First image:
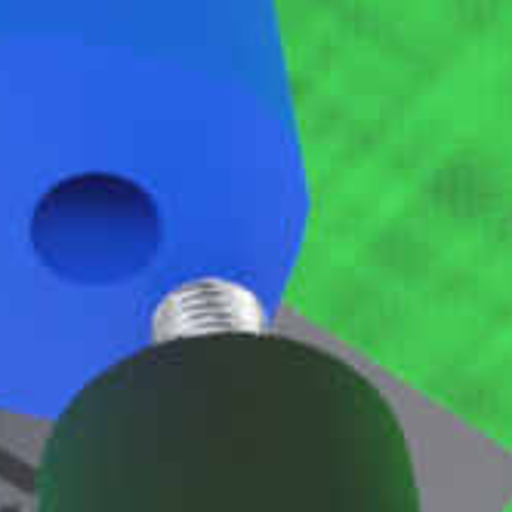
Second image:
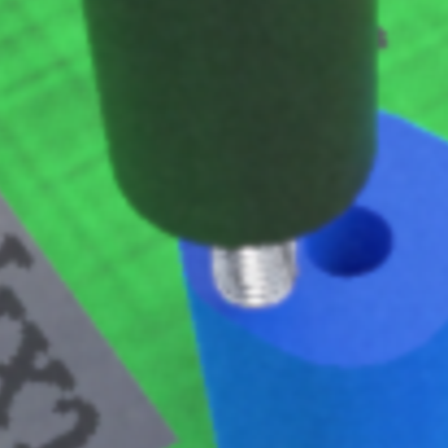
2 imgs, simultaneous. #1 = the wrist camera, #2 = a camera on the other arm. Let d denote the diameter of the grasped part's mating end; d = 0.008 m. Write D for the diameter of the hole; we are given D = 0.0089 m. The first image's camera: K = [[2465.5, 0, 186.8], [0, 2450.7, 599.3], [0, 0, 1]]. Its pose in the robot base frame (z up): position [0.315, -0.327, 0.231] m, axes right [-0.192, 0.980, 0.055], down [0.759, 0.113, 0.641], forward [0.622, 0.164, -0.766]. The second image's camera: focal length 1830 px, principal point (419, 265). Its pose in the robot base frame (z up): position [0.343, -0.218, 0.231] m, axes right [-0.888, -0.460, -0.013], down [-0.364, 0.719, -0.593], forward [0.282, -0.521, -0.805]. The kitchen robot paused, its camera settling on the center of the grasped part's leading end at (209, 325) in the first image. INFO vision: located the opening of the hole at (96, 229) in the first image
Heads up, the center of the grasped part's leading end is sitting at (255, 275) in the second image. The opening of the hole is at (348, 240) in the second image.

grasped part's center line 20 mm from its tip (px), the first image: (225, 497)
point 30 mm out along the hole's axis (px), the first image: (109, 503)
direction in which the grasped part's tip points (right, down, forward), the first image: [-0.04, -0.62, 0.78]
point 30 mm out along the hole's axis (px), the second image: (333, 23)
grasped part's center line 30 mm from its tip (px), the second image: (236, 55)
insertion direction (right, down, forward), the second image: [0.01, 0.59, 0.81]
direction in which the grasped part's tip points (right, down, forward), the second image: [-0.02, 0.60, 0.80]
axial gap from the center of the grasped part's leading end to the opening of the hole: 2 mm
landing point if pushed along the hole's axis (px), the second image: (257, 286)
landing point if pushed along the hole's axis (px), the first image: (207, 311)
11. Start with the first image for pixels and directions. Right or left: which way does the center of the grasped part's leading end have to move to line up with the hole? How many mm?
left, 7 mm
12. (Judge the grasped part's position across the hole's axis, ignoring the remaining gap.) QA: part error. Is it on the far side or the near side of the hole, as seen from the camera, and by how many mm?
Far side, 7 mm
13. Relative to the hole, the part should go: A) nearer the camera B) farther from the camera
A
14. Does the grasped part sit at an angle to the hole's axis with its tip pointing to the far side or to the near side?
far side
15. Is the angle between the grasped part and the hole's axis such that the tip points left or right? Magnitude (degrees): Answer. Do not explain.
right, 1°
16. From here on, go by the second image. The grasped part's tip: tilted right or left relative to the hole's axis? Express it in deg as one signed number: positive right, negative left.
-2
